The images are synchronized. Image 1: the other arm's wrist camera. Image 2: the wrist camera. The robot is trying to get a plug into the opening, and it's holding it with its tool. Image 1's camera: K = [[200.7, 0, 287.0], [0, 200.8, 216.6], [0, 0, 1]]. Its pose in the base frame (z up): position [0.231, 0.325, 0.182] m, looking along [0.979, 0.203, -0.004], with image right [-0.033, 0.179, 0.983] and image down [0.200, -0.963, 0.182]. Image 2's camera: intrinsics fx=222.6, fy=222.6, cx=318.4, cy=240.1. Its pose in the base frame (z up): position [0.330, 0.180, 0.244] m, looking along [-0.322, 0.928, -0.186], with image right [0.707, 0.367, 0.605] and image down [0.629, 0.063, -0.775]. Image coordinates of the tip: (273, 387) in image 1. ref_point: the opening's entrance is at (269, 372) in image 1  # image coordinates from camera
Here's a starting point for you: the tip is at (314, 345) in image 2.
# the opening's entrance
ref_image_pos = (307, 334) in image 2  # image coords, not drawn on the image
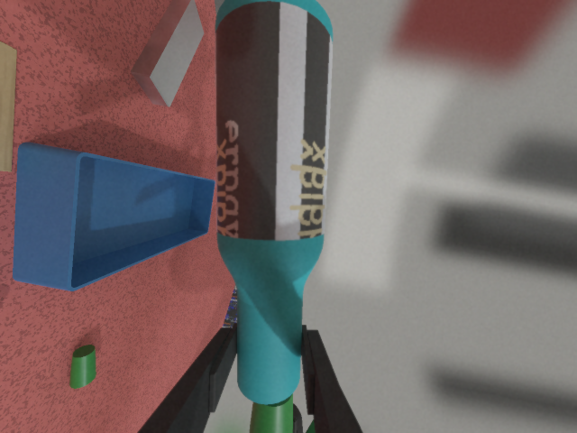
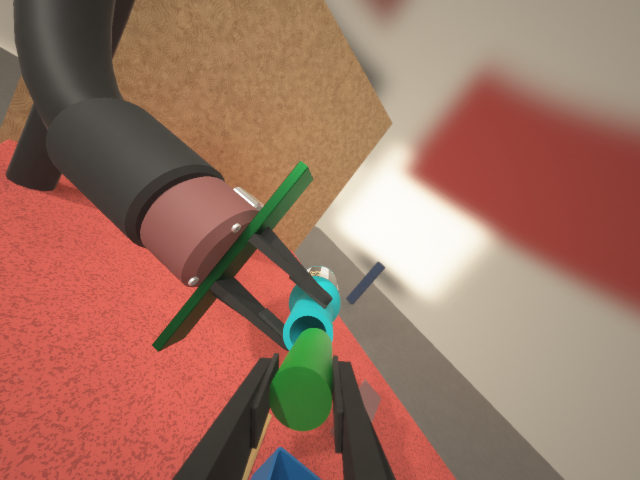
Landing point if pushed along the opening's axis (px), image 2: (315, 335)
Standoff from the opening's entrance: 0.0100 m
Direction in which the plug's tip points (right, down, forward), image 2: [0.11, 0.00, 0.99]
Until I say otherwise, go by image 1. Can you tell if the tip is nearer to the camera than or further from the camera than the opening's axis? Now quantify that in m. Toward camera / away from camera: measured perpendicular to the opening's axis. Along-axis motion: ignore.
0.0032 m further
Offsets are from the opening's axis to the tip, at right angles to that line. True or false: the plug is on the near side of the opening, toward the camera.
False
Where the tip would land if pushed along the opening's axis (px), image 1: (274, 365)
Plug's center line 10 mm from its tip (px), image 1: (272, 411)
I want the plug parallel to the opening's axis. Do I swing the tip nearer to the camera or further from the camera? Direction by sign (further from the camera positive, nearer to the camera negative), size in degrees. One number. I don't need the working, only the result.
-3
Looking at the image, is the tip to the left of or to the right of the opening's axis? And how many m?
0.0021 m right
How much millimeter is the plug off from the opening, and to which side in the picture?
2.1 mm to the right
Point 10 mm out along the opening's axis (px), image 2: (305, 344)
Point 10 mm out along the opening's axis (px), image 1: (268, 395)
